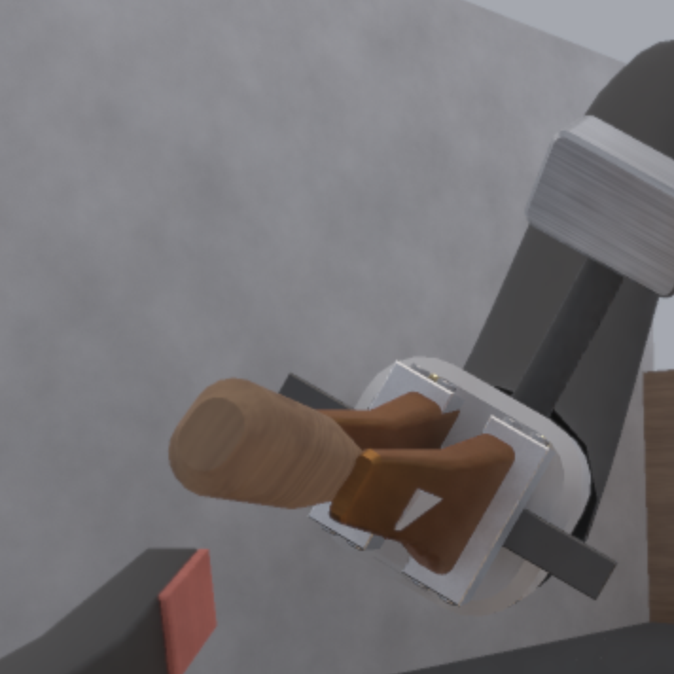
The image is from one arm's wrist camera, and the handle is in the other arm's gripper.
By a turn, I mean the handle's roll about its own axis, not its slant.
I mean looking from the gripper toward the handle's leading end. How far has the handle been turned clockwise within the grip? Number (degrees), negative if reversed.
-6

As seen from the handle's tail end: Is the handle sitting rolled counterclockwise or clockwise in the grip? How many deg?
counterclockwise, 6°

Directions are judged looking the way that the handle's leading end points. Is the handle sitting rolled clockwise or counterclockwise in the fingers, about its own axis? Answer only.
counterclockwise
